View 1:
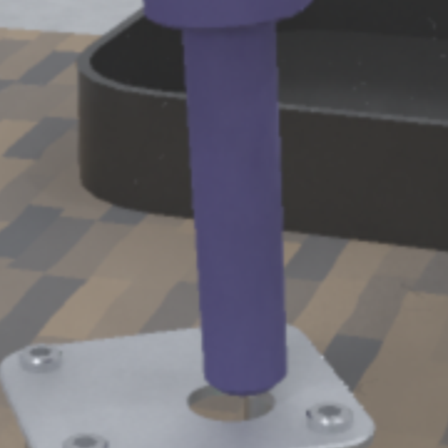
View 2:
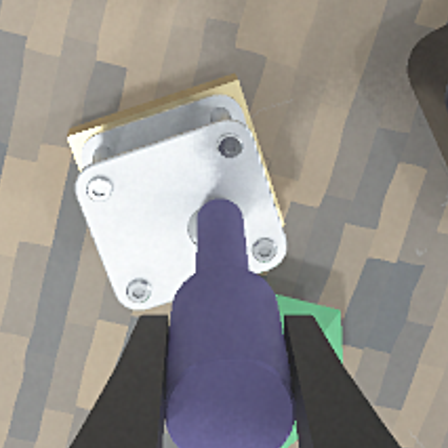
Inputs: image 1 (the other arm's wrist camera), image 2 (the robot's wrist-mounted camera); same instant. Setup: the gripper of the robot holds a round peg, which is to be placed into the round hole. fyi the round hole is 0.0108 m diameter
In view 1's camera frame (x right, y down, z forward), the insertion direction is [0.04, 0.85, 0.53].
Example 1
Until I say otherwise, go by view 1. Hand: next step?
Tilt the round peg's rear end 4 deg right, pivoting on its tip. Shift the round peg 1.8 mm left and 2.6 mm to the near side. Then guide it straight in.
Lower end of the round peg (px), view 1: (246, 382)
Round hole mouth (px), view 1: (231, 401)
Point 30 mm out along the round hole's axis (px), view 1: (235, 163)
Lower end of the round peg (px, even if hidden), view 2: (219, 218)
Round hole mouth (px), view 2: (211, 227)
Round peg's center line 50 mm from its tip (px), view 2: (225, 324)
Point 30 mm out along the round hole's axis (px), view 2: (223, 285)
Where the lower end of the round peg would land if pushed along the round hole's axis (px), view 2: (219, 216)
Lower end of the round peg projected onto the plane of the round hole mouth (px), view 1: (245, 392)
